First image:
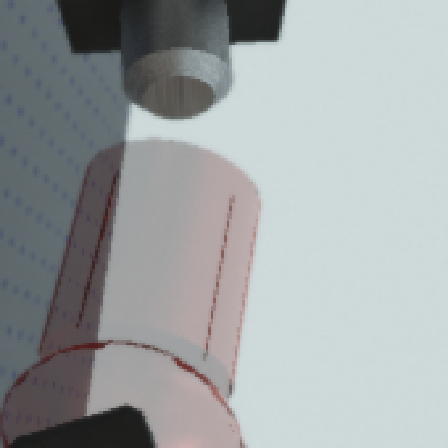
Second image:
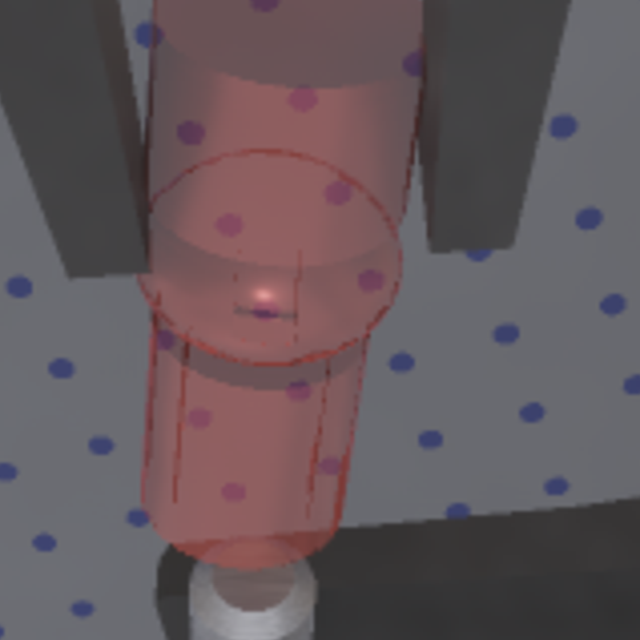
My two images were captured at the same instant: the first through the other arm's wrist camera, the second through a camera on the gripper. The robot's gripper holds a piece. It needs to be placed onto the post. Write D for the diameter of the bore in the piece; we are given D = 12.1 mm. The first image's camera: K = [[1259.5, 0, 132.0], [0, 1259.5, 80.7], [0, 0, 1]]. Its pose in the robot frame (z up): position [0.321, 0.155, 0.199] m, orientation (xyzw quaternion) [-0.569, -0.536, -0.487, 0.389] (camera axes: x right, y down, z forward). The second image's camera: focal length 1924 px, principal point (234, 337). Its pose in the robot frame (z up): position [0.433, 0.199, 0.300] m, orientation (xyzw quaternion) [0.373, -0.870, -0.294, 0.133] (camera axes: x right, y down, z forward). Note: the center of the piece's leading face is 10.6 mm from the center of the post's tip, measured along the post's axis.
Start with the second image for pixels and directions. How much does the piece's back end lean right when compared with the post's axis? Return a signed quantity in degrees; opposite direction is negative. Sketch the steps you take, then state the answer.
Leading end at (241, 498)
30 mm back along its center line: (271, 217)
If it were straight, that would be at (246, 272)
The difference has a component of 24.6 px right
At about 13.03 px/mm, that's 24.6 / 13.03 = 1.9 mm
Its back end leans asin(1.9 / 30) = 4° that way, so its leading end points left
Answer: 4

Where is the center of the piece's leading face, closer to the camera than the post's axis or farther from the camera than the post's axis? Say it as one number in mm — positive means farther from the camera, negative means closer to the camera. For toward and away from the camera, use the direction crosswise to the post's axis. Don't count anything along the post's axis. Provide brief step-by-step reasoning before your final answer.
The second image: leading end at (241, 498), post at (253, 576)
The first image: leading end at (172, 192), post at (178, 98)
Let g be the gap along the axis, d the offset away from the second image's camera, and s the offset to the right in the second image
s ≈ -1.2 mm
In the second image it looks 6.7 mm out along the axis: 0.53 g + 0.84 d + 0.01 s = 6.7
In the first image it looks 9.3 mm out along the axis: 0.81 g + 0.02 d - 0.59 s = 9.3
Solving: g = 10.6 mm, d = 1.3 mm
Answer: 1.3

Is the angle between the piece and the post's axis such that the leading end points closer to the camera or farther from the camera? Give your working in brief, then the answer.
Leading end at (241, 498)
30 mm back along its center line: (271, 217)
If it were straight, that would be at (246, 272)
The difference has a component of 61.6 px farther from the camera
At about 9.67 px/mm, that's 61.6 / 9.67 = 6.4 mm
Its back end leans asin(6.4 / 30) = 12° that way, so its leading end points closer to the camera
Answer: Closer
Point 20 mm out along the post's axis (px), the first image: (189, 269)
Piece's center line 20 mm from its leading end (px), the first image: (134, 372)
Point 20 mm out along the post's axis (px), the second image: (256, 447)
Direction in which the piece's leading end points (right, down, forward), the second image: [-0.08, 0.78, 0.62]
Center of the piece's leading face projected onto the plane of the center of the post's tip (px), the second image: (240, 564)
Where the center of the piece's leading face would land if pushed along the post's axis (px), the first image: (167, 106)

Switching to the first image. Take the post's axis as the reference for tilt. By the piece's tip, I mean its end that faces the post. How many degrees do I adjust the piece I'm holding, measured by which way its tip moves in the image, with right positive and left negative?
-12°

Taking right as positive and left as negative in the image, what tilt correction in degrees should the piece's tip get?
-12°
